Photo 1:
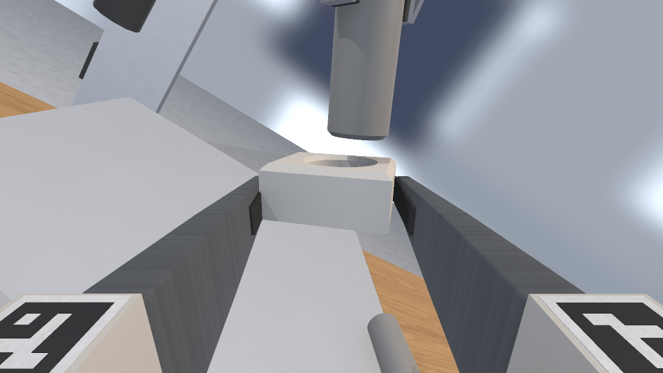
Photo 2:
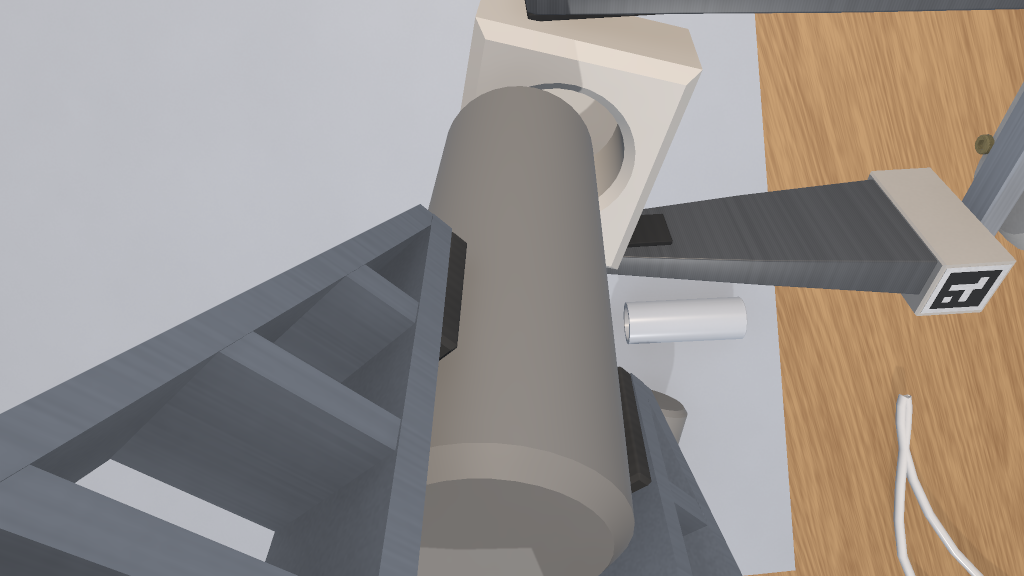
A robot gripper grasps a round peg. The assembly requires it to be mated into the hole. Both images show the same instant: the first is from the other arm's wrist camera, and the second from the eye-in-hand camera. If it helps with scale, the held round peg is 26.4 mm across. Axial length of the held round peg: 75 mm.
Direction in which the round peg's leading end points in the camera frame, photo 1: [-0.07, 0.96, 0.27]
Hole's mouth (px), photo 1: (339, 160)
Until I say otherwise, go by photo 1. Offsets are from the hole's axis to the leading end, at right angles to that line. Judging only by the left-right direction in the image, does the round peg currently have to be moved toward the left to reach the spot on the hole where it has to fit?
Yes
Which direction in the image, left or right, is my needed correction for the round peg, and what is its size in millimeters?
Left, 7 mm
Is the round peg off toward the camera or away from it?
away
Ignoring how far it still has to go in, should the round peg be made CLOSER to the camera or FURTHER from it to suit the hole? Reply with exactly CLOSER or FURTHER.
CLOSER
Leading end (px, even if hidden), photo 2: (519, 152)
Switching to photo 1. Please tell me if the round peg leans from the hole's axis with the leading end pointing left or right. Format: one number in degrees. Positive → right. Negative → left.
-2.4
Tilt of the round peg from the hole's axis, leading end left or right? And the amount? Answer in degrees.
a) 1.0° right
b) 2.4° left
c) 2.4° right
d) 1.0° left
b
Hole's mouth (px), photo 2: (553, 159)
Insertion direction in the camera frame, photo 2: [0.07, -0.68, 0.73]
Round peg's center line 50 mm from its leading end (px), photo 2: (504, 352)
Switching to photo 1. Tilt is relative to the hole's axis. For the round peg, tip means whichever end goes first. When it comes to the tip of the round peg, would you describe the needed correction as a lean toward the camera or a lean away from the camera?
Toward
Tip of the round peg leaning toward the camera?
No
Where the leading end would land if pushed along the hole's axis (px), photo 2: (522, 126)
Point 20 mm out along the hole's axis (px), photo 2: (551, 219)
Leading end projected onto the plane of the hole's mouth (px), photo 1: (356, 158)
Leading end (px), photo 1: (357, 136)
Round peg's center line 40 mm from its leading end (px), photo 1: (366, 35)
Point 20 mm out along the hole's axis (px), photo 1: (341, 111)
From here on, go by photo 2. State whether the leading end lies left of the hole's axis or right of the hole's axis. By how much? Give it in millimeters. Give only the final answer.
Left, 7 mm
